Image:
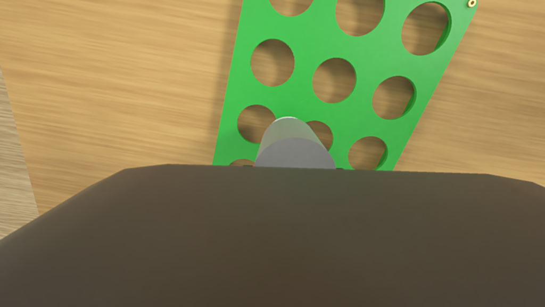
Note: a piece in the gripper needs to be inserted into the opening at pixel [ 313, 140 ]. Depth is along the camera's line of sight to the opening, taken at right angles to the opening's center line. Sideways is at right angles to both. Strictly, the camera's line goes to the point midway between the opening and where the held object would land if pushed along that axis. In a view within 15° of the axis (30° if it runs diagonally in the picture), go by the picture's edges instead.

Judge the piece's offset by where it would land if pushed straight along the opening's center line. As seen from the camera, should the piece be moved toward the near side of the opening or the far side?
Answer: far

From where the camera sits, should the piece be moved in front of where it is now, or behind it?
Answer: behind
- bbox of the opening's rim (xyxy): [293, 120, 333, 158]
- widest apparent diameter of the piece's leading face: 41 px
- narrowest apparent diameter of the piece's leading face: 39 px
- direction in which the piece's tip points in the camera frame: [0.03, -0.33, 0.94]
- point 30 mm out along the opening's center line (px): (321, 154)
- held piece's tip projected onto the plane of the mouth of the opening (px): (286, 132)
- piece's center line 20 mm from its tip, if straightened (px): (288, 147)
